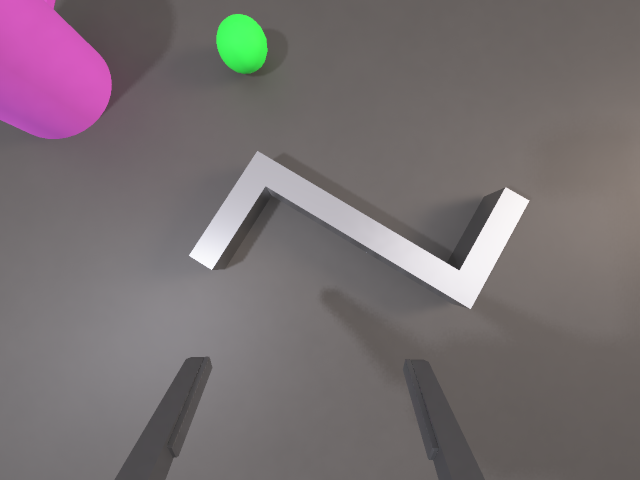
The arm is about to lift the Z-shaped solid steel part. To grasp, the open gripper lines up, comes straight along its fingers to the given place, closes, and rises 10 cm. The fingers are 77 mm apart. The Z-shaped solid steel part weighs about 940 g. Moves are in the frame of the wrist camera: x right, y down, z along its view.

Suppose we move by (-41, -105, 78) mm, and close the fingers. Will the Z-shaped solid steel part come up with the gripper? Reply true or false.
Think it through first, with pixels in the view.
Open fingertips: (195, 157) and (309, 159)
Their height above the table: 16 mm
Way in: clear.
The fingers overlap it by 12 mm from their tips.
They meet a corner or a slope.
That's too steep for friction to hold.
Answer: false

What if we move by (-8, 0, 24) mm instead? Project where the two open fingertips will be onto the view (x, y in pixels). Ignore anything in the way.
(214, 340) and (373, 342)

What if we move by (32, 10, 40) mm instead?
(299, 348) and (441, 350)
